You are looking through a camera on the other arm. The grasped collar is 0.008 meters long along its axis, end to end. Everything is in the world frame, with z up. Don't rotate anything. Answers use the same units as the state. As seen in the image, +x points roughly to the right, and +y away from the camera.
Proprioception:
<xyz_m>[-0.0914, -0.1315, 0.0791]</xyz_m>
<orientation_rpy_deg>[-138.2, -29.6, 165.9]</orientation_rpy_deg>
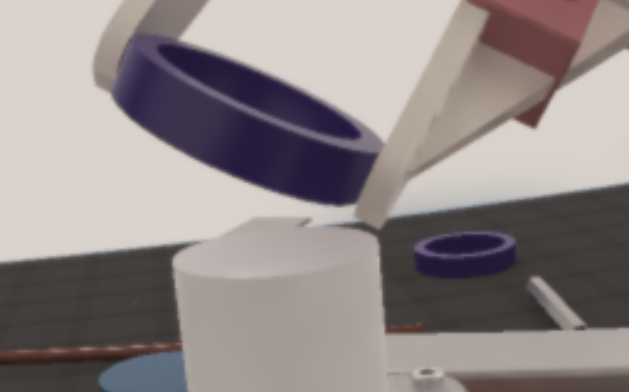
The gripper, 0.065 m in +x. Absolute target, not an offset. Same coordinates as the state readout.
[-0.0264, -0.1315, 0.0791]
